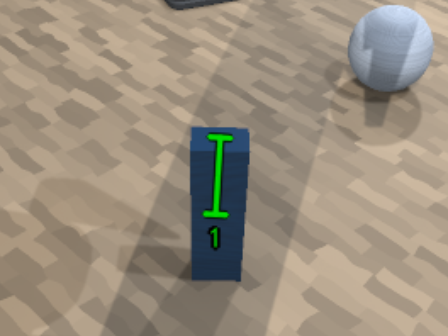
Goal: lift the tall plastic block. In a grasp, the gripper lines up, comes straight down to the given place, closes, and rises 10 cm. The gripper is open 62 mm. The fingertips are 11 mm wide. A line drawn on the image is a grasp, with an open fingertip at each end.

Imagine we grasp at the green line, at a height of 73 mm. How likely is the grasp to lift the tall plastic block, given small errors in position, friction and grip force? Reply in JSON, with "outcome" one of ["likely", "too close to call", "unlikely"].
{"outcome": "likely"}
